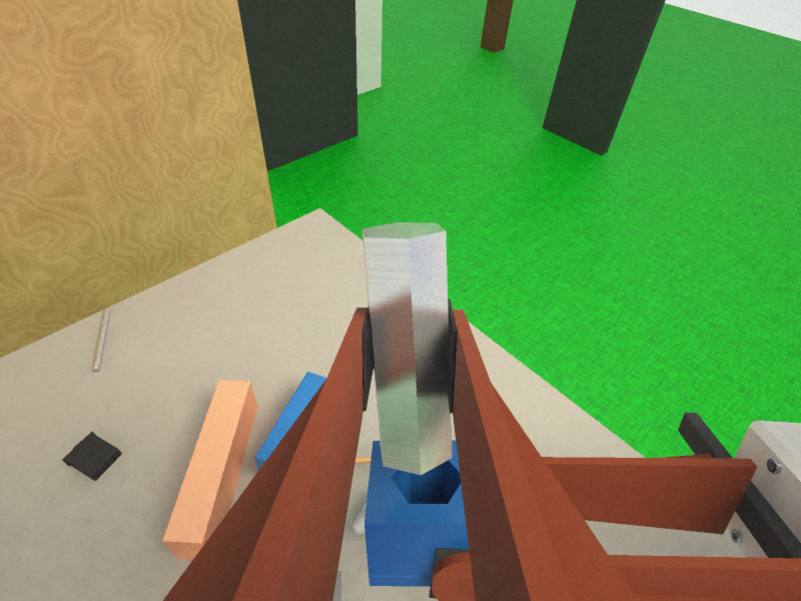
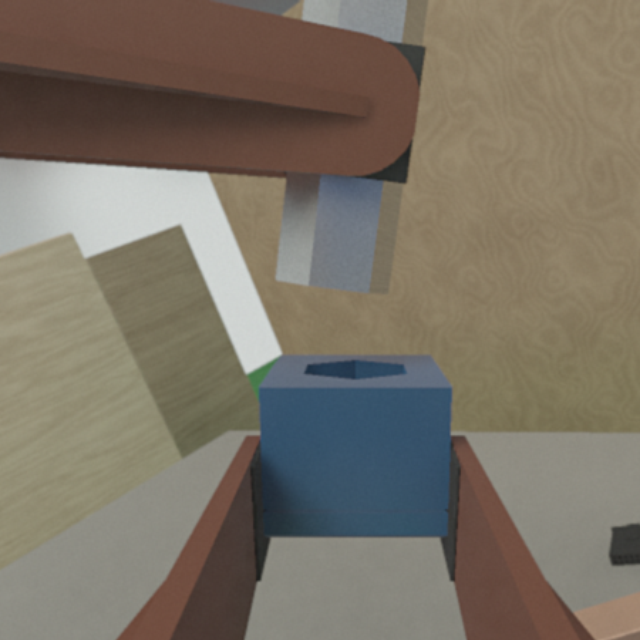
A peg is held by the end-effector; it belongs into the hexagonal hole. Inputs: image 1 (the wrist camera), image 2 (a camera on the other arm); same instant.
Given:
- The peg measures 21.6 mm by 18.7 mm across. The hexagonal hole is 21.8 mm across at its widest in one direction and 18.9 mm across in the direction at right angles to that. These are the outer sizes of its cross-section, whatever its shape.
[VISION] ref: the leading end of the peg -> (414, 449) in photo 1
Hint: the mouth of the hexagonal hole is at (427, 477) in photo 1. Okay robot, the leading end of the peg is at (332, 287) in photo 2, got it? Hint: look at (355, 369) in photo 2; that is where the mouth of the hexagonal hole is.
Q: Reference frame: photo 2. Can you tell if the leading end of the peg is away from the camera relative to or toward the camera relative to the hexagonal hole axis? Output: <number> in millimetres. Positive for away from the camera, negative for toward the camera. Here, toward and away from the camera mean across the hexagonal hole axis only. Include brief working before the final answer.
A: Photo 2: tip at (332, 287), hexagonal hole at (355, 369)
Photo 1: tip at (414, 449), hexagonal hole at (427, 477)
Let g be the gap along the axis, d the offset away from photo 2's camera, and s the offset to the right in photo 2
s ≈ -4.2 mm
In photo 2 it looks 15.4 mm out along the axis: 0.99 g + 0.17 d = 15.4
In photo 1 it looks -3.5 mm across the axis (right is positive): -1.0 d - 0.04 s = -3.5
Solving: g = 14.9 mm, d = 3.7 mm
Answer: +3.7
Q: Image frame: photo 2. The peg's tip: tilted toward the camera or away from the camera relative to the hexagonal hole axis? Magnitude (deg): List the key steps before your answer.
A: If it were straight, the peg would be seen about 87° from end-on
It's seen about 89° from end-on
Its back end leans 89 - 87 = 2° away from the camera, so its tip points toward the camera
Answer: Toward, 2°
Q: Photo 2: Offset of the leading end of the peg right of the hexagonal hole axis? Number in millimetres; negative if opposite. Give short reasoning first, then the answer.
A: Tip at (332, 287), hexagonal hole at (355, 369)
Gap along the axis ≈ 15.0 mm
Pushed straight in, it lands at (333, 365)
Its miss has a component of 22.1 px left
Scale that way ≈ 5.22 px/mm
Offset = 22.1 / 5.22 = 4.2 mm
Answer: -4.2
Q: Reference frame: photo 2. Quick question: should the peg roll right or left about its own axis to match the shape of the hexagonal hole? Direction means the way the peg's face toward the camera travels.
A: Right
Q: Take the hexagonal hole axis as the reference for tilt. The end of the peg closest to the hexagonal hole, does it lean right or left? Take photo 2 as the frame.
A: It leans left.
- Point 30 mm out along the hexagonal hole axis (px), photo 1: (427, 396)
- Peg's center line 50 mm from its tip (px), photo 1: (405, 276)
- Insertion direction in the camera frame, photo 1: [0.02, 0.90, 0.44]
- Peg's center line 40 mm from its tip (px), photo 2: (360, 58)
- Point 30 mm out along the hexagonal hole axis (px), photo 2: (355, 202)
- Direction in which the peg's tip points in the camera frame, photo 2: [-0.13, 0.97, 0.21]
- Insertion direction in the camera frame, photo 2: [0.00, 0.97, 0.25]
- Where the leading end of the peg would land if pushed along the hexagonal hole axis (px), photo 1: (415, 489)
